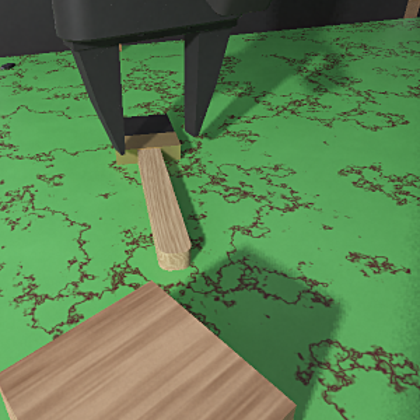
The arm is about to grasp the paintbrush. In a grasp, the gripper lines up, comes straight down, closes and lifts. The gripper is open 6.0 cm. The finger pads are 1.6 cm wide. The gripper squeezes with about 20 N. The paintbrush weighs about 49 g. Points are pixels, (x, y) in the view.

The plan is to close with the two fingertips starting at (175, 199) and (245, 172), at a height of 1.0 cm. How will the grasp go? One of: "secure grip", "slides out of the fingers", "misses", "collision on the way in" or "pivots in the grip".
collision on the way in
